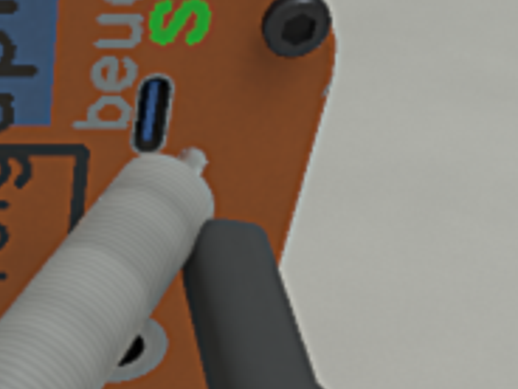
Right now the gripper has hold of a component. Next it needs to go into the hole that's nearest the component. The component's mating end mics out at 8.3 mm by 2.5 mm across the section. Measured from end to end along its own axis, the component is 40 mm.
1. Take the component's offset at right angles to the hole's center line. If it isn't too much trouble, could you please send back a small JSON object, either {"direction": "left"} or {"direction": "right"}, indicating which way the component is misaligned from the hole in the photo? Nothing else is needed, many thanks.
{"direction": "right"}

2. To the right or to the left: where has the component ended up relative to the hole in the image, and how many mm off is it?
To the right, 0.8 mm

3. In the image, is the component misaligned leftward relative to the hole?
No

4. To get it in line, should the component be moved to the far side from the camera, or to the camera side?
To the far side from the camera, 1.5 mm.

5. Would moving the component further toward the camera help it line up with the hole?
No

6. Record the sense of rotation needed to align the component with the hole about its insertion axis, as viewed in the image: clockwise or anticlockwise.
anticlockwise

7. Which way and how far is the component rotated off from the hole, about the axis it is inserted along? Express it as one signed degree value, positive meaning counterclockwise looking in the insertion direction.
-23°

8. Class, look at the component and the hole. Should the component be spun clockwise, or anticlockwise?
anticlockwise

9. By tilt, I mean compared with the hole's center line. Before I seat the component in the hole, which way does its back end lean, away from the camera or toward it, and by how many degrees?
Toward the camera, by 11 degrees.

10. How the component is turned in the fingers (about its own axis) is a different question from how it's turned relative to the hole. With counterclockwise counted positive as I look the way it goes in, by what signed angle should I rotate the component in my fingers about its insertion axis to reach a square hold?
24°

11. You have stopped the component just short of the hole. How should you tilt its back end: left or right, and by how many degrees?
Right, 28°

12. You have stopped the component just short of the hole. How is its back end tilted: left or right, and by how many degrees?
Left, 28°

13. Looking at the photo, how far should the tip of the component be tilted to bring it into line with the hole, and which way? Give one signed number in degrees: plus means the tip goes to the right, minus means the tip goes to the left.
-28°
